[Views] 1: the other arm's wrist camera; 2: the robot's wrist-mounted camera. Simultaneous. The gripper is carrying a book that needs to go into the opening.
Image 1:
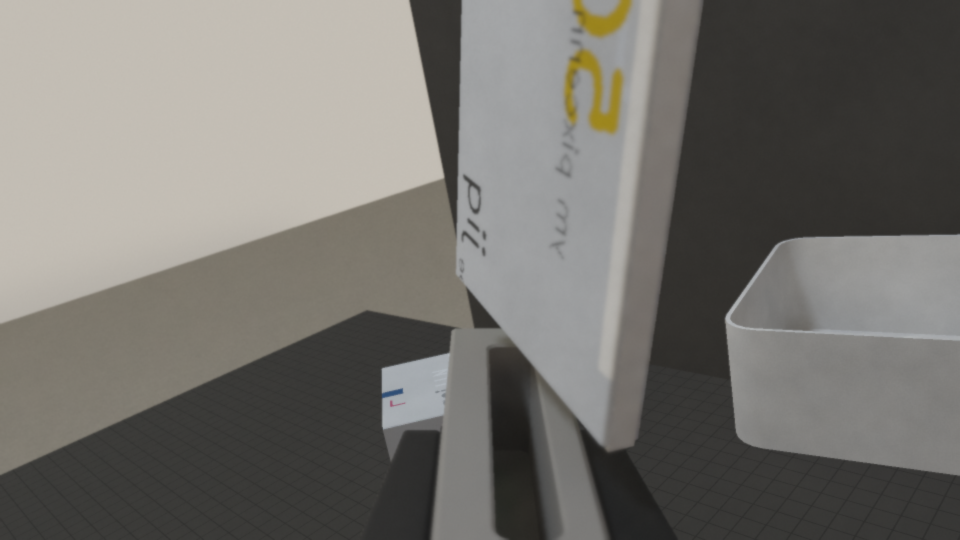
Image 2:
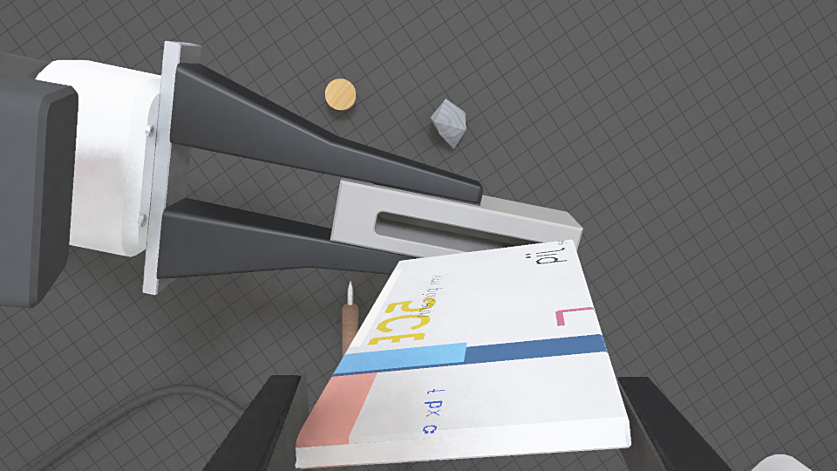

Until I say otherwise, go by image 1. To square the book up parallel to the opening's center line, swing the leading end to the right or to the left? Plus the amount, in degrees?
2 degrees right
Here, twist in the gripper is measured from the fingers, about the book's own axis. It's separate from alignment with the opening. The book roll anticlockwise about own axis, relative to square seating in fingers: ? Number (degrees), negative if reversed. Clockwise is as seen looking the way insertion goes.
10
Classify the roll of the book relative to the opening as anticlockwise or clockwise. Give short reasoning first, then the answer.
Across its leading end, its midline runs from x=518, y=345 to x=540, y=342
Matched to the opening, that would run from x=517, y=343 to x=541, y=344
So it's rolled about 21° anticlockwise
Answer: anticlockwise
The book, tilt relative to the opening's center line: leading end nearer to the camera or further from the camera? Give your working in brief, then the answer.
If it were straight, the book would be seen about 68° from end-on
It's seen about 60° from end-on
Its back end leans 68 - 60 = 8° nearer to the camera, so its leading end points further from the camera
Answer: further
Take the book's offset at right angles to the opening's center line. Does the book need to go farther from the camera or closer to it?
Closer to the camera, by 8.7 mm.
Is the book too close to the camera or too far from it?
Too far
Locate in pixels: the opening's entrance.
x=517, y=416
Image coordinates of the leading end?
x=529, y=344
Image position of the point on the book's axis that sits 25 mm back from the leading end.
x=538, y=216
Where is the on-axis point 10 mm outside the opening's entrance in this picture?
x=518, y=364
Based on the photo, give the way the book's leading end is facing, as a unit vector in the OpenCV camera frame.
[-0.04, 0.91, 0.41]
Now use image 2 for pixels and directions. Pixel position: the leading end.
x=484, y=257
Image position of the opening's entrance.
x=462, y=239
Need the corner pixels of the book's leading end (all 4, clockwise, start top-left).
x=400, y=262, x=571, y=241, x=573, y=253, x=402, y=273
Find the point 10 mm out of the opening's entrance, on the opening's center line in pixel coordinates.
x=463, y=247
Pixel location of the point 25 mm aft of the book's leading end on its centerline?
x=481, y=280
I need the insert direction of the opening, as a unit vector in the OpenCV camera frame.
[0.00, -0.26, 0.96]
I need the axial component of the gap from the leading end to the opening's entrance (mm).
10.3
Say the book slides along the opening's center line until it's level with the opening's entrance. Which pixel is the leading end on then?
x=482, y=249
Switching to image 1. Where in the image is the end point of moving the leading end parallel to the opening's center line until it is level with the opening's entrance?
x=528, y=395
